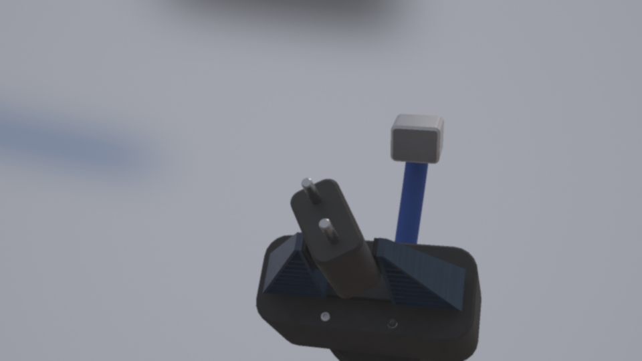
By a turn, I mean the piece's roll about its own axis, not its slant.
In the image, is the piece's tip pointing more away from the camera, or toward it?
Toward

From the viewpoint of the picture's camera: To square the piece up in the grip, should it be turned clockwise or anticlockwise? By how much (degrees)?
30.9 degrees clockwise

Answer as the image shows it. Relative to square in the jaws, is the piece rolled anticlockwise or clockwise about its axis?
Anticlockwise
